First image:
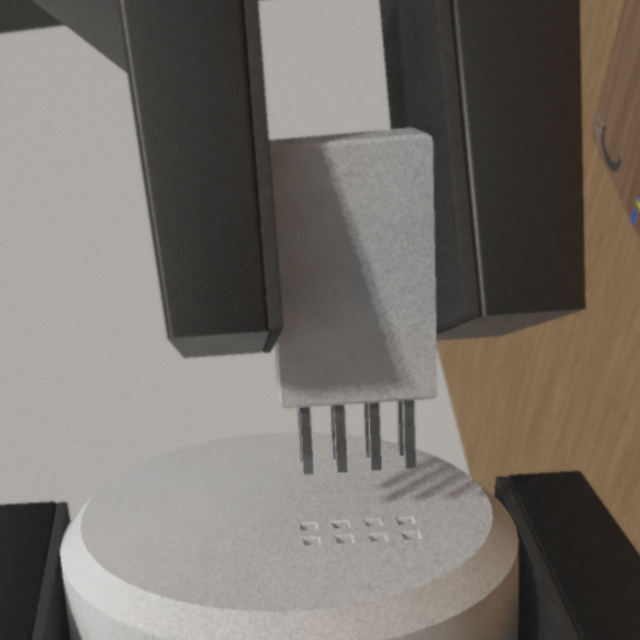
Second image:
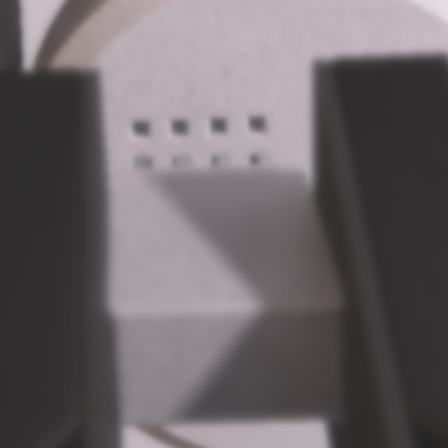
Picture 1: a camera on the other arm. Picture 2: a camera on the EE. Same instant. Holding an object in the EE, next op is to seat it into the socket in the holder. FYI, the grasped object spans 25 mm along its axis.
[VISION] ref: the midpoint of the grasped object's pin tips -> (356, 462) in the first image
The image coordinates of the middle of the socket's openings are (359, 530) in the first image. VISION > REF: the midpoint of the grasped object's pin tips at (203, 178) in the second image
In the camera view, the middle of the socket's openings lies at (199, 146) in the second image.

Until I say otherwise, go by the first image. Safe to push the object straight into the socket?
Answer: Yes. It's lined up and straight, so guide it straight in.
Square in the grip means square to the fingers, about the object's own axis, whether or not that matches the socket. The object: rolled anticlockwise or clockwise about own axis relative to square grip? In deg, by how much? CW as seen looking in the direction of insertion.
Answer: 0.0°
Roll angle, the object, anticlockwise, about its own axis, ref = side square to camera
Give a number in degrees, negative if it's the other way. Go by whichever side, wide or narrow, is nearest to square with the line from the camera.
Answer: 6.8
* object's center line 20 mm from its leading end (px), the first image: (346, 204)
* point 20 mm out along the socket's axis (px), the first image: (349, 281)
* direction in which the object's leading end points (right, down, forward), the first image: [0.09, 0.96, 0.25]
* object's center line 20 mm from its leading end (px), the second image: (223, 321)
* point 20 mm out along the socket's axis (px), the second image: (216, 274)
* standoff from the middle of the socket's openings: 5.7 mm
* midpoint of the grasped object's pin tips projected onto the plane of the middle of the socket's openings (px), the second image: (199, 146)
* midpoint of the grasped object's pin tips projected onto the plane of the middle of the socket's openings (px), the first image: (359, 530)
